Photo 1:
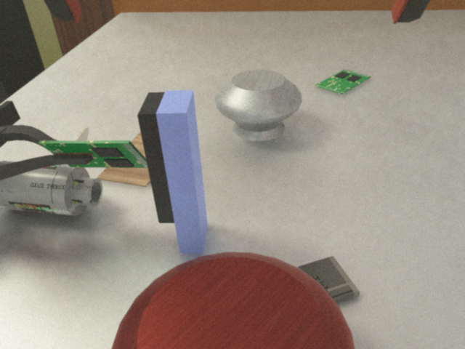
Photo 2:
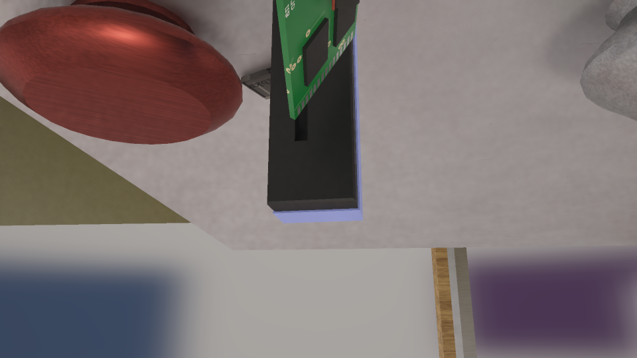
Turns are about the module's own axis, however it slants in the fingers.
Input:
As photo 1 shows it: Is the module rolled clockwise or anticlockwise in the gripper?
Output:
Anticlockwise
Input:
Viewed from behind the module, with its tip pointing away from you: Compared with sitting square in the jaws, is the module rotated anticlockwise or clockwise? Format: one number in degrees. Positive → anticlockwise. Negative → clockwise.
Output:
-31
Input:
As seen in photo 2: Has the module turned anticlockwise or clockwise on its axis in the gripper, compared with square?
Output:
Clockwise
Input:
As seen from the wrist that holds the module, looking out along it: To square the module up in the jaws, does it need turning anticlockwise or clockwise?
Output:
Anticlockwise
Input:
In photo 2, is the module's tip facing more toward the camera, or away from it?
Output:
Away
